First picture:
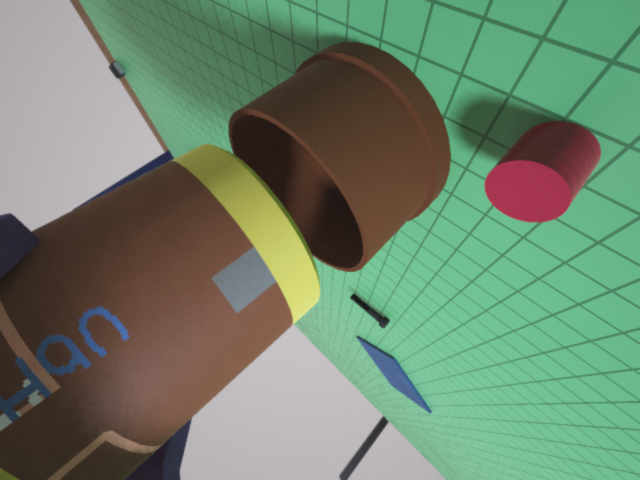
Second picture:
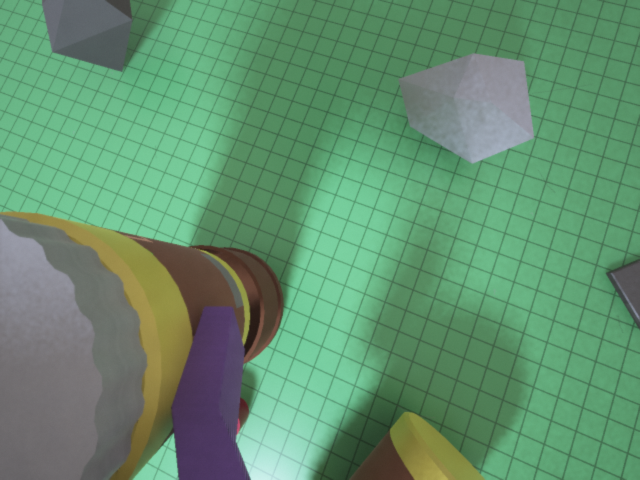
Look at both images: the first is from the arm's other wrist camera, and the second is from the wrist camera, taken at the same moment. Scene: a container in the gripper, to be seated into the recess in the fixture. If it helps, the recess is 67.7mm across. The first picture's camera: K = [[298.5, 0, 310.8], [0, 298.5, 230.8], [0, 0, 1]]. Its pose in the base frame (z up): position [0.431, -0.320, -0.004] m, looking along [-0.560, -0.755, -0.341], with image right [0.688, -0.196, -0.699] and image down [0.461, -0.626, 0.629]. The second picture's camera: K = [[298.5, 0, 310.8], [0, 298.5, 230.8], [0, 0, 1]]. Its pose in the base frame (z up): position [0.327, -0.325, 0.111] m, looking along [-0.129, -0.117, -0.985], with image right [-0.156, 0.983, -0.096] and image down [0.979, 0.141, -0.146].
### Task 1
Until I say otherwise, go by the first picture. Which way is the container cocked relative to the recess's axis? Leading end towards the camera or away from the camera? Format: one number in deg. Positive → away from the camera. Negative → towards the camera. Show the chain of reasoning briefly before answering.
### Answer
If it were straight, the container would be seen about 77° from end-on
It's seen about 74° from end-on
Its back end leans 77 - 74 = 3° towards the camera, so its leading end points away from the camera
Answer: 3

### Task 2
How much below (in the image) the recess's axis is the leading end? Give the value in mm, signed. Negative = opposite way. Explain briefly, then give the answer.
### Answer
Leading end at (258, 228), recess at (292, 200)
Gap along the axis ≈ 16.5 mm
Pushed straight in, it lands at (292, 200)
Its miss has a component of 0.2 px down in the image
Scale that way ≈ 2.69 px/mm
Offset = 0.2 / 2.69 = 0.1 mm
Answer: 0.1

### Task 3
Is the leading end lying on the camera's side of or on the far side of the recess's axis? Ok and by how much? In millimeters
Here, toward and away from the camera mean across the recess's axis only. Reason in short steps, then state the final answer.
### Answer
The first picture: leading end at (258, 228), recess at (292, 200)
The second picture: leading end at (181, 317), recess at (197, 312)
Let g be the gap along the axis, d the offset away from the first picture's camera, and s the offset downward in the first picture
s ≈ 0.1 mm
In the first picture it looks 15.4 mm out along the axis: 0.93 g + 0.36 d = 15.4
In the second picture it looks 0.1 mm across the axis (down is positive): -0.92 d + 0.38 s = 0.1
Solving: g = 16.6 mm, d = -0.1 mm
Answer: Camera's side, 0.1 mm

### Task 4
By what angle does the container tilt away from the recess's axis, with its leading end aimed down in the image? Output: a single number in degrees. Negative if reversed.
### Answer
4
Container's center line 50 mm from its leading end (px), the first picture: (120, 325)
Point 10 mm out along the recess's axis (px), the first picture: (272, 217)
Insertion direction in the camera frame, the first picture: [0.70, -0.63, 0.34]
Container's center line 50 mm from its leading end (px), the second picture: (110, 340)
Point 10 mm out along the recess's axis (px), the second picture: (188, 315)
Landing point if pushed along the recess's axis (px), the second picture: (197, 313)

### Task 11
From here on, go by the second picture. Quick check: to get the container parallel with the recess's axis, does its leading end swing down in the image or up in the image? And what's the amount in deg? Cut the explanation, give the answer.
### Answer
Down, 2°

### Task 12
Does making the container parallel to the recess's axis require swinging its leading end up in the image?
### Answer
No
